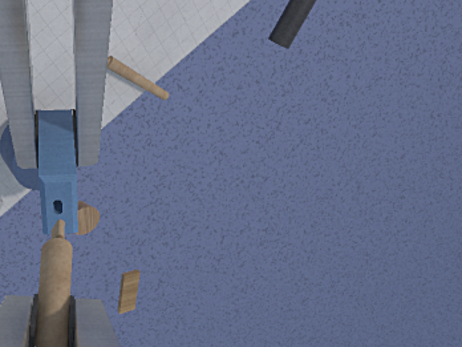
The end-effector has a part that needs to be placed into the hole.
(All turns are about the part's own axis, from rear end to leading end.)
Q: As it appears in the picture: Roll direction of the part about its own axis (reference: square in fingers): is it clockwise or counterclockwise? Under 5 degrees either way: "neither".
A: Clockwise
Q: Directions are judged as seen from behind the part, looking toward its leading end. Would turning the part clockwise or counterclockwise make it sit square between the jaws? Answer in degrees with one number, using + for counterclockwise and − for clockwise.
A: 24
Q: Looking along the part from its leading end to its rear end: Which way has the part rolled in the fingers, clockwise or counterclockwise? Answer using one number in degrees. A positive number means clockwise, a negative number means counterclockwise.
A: -24
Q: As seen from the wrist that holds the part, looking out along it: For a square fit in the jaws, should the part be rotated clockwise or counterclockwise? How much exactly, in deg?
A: 24 degrees counterclockwise
